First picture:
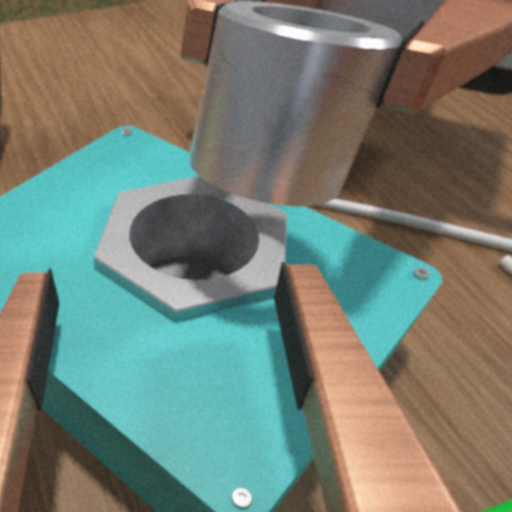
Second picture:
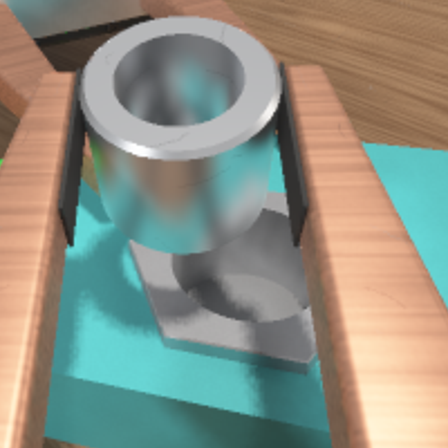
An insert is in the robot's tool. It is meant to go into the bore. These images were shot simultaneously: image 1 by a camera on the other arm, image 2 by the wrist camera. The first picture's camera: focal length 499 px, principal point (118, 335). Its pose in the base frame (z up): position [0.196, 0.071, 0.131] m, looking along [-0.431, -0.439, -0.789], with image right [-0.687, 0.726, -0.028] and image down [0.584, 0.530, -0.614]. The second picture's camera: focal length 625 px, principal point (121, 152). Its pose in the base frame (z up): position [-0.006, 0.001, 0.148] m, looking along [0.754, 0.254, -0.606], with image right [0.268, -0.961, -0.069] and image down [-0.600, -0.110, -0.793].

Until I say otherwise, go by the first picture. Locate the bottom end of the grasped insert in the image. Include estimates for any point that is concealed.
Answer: (263, 170)
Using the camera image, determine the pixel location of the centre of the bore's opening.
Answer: (193, 233)
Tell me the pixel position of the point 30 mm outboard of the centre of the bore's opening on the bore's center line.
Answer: (204, 138)
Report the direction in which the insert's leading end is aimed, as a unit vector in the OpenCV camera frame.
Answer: [-0.11, 0.75, 0.65]
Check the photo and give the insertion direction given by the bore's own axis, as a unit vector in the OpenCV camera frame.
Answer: [0.03, 0.61, 0.79]
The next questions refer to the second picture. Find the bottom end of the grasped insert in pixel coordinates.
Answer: (182, 180)
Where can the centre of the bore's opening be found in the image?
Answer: (248, 258)
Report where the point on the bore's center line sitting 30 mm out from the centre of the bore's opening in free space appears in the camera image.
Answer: (255, 161)
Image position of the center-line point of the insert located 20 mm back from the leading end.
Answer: (179, 119)
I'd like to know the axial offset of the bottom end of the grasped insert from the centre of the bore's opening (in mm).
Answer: 26
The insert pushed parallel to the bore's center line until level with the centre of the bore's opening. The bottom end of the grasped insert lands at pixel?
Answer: (183, 261)
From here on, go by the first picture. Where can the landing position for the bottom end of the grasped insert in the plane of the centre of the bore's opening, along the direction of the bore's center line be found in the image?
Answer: (245, 250)
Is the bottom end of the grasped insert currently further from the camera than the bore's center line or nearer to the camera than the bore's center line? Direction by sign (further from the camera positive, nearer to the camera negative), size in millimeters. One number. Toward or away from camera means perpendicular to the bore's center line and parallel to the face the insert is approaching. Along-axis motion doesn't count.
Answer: -4
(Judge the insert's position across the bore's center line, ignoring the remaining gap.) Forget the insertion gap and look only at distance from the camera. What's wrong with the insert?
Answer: Too close to the camera.
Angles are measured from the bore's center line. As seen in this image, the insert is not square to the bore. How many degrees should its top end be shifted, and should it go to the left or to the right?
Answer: 5 degrees, to the left
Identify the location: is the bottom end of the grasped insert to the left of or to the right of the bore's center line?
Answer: right
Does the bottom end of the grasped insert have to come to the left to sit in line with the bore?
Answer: yes
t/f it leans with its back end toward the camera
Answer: false
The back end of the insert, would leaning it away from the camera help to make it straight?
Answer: No
